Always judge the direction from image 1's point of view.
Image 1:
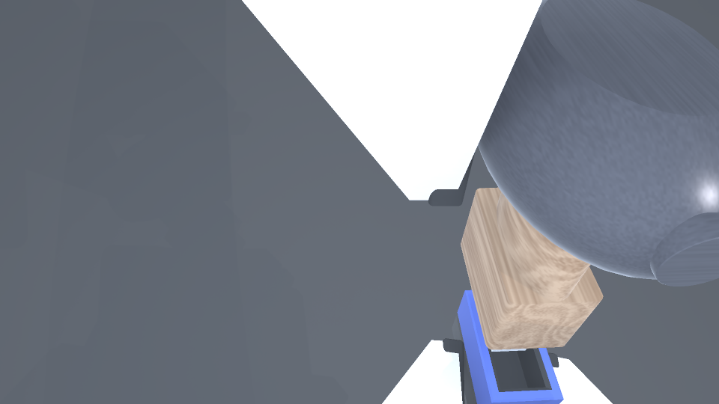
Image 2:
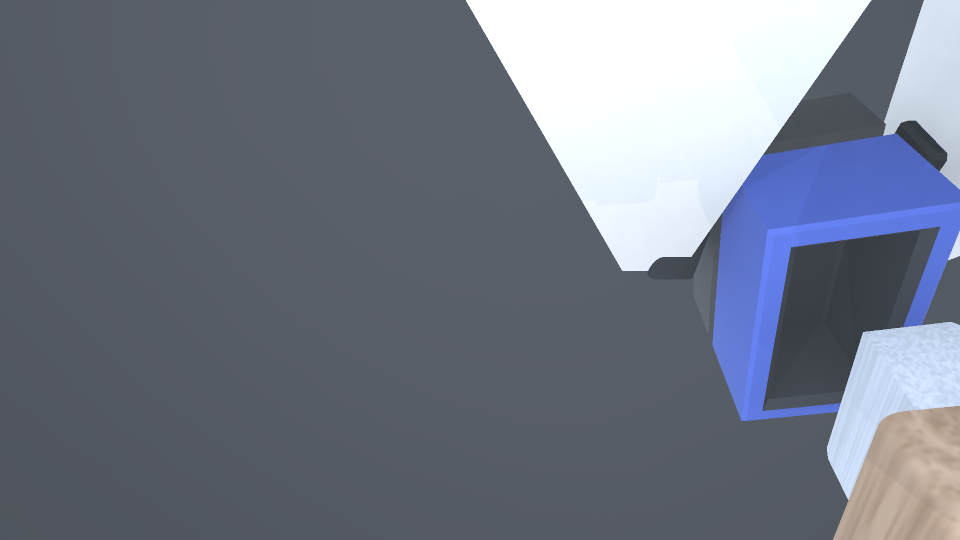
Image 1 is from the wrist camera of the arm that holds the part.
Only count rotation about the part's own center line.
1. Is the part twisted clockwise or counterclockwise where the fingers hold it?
counterclockwise
